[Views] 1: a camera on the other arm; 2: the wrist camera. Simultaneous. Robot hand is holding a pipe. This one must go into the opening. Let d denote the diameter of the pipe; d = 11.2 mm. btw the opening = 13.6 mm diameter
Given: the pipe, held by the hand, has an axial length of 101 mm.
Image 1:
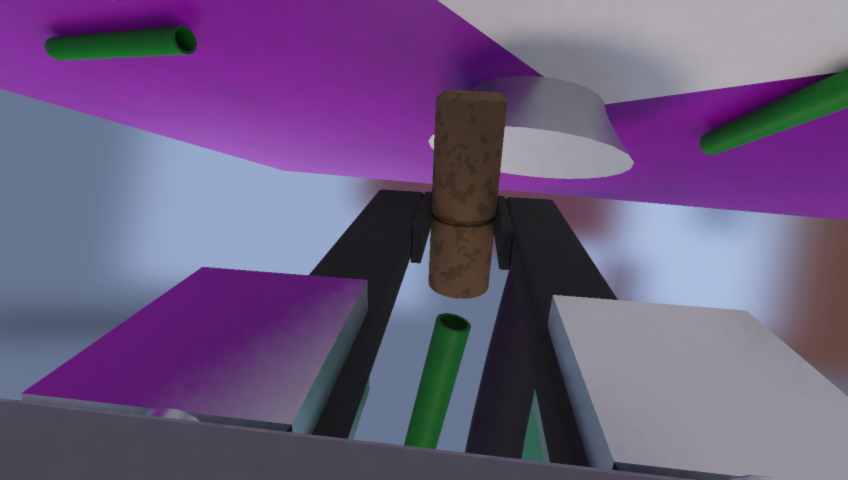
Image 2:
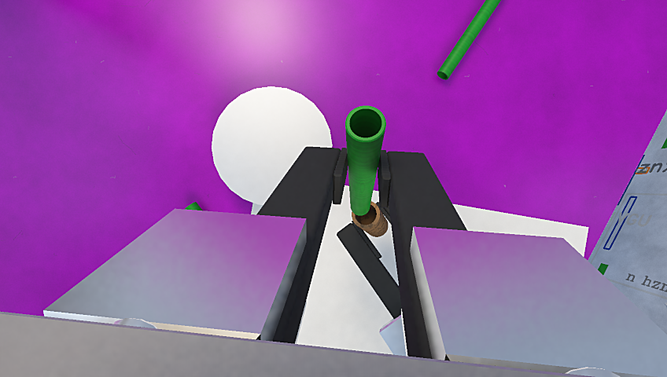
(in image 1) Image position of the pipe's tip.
(453, 322)

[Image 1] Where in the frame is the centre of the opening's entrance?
(458, 283)

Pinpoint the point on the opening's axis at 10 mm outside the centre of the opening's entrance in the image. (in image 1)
(456, 312)

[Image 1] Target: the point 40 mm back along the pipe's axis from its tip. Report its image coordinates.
(426, 423)

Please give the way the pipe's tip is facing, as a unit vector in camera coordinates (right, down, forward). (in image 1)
[0.21, -0.93, -0.30]

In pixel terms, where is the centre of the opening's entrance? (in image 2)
(365, 214)

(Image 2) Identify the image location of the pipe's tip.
(360, 206)

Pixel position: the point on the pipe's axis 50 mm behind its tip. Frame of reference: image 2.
(361, 179)

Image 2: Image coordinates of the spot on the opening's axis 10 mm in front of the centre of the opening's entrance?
(362, 211)

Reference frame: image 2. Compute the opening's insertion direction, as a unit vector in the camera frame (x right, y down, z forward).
[0.26, 0.24, 0.94]

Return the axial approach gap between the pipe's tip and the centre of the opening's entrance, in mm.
14.8 mm

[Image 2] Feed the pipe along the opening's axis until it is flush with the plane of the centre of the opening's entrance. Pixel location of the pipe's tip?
(364, 210)

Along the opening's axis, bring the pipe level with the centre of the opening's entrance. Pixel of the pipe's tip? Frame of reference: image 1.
(456, 280)

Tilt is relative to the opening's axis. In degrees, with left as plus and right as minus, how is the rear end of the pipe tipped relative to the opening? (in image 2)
-11.2°

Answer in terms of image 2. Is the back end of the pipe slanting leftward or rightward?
It slants rightward.

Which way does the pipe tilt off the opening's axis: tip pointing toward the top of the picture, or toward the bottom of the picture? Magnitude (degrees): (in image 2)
down, 1.5 deg

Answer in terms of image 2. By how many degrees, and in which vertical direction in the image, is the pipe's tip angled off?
1.5° down

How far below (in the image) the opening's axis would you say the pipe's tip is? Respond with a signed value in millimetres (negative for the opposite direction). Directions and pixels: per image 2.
-2.1

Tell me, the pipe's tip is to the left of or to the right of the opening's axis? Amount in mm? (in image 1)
left, 0.6 mm

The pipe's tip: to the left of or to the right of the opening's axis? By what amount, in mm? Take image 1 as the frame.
left, 0.6 mm

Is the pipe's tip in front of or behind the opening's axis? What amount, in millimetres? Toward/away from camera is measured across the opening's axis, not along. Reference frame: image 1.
behind, 2.2 mm

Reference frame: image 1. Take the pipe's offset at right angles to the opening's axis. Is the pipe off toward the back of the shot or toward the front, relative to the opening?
Toward the back
